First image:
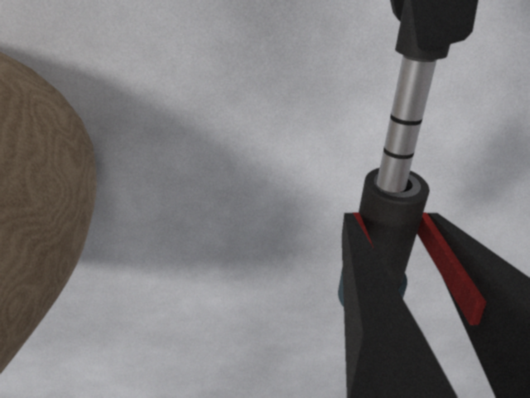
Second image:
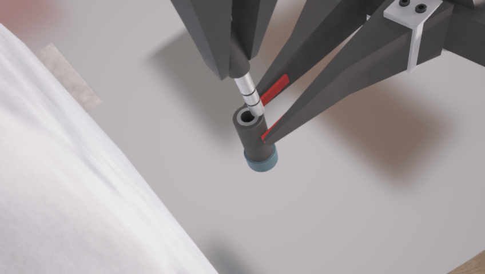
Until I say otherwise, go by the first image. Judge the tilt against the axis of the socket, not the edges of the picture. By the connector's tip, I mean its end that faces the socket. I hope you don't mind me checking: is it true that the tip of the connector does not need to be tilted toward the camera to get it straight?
Yes
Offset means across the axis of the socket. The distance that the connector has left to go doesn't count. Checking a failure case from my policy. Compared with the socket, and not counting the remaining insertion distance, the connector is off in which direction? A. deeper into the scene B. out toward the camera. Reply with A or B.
B
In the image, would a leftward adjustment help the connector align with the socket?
No
